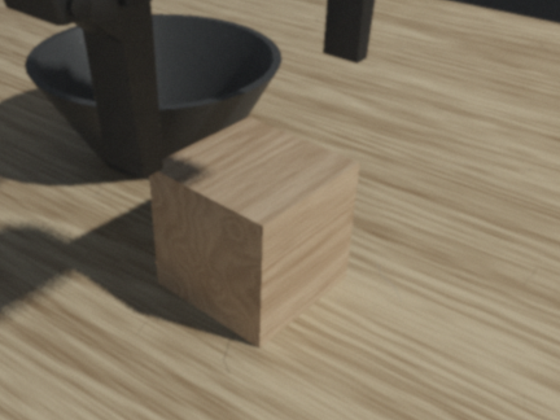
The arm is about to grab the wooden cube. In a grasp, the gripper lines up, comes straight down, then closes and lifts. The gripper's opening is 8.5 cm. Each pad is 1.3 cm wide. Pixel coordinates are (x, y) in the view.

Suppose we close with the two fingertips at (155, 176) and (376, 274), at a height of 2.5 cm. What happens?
It's held firmly, and lifts cleanly.
